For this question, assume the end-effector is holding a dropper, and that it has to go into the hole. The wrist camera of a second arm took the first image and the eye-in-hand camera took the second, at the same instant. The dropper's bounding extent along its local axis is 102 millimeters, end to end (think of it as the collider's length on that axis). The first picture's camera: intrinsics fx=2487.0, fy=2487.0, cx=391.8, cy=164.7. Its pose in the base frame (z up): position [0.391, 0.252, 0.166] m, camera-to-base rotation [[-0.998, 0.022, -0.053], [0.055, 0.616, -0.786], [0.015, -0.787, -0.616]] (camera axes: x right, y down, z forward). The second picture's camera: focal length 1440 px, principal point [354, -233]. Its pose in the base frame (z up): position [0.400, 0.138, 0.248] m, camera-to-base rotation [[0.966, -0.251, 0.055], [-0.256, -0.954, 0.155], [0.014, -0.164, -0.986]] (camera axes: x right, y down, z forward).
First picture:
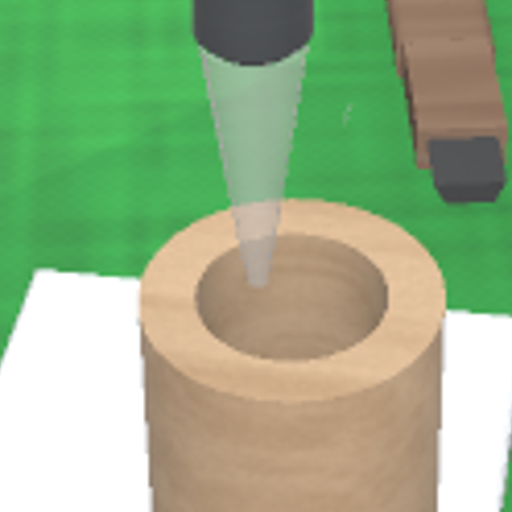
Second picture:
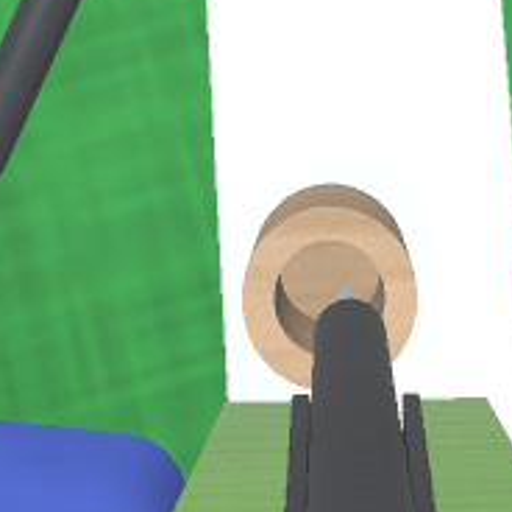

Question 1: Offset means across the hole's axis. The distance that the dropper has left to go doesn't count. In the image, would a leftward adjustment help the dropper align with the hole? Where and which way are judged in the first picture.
No

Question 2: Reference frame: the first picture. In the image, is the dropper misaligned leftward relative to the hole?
Yes

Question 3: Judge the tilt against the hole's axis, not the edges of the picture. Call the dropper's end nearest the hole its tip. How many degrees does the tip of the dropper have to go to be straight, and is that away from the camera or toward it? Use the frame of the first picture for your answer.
2°, away from the camera

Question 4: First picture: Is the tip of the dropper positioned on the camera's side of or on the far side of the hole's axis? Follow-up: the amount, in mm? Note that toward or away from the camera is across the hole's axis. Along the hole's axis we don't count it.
1 mm to the camera's side

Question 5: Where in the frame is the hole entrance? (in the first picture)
[292, 295]

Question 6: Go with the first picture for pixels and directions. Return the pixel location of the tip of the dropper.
[257, 281]

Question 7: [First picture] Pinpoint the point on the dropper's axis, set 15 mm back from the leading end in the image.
[255, 130]

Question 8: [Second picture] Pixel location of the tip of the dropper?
[347, 291]

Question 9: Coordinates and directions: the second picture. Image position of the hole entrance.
[329, 298]

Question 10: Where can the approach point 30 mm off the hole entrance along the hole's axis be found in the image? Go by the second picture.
[328, 346]

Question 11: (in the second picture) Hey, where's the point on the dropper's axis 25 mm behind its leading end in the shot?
[350, 337]

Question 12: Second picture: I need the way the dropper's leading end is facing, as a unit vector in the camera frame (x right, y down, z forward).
[-0.02, 0.13, 0.99]

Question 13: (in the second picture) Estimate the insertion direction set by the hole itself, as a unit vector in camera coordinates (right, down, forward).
[-0.01, 0.16, 0.99]

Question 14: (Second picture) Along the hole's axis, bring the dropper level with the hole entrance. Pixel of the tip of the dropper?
[347, 288]

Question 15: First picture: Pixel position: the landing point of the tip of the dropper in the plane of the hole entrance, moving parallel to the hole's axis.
[258, 301]
